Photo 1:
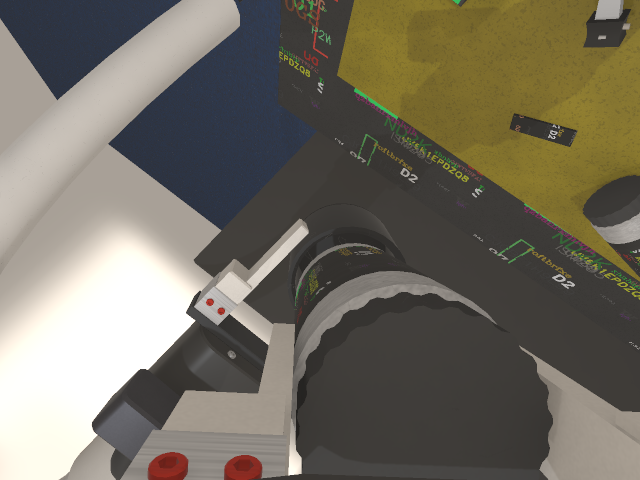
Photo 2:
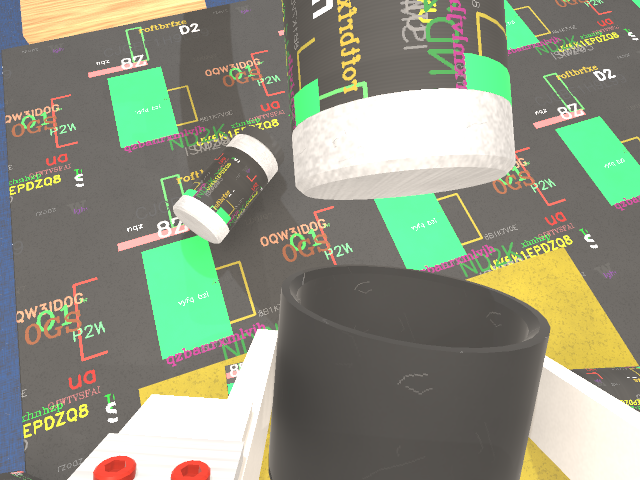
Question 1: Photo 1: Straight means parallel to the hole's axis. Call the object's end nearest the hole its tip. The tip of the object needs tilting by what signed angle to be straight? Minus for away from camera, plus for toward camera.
+13.4°
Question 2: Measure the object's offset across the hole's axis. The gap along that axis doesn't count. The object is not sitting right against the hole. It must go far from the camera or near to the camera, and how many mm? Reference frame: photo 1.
Far from the camera, by 5.7 mm.
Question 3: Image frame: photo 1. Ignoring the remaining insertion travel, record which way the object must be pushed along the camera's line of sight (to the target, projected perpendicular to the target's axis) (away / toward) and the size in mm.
Away, 5.7 mm
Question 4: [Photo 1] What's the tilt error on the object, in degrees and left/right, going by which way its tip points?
4.1° left
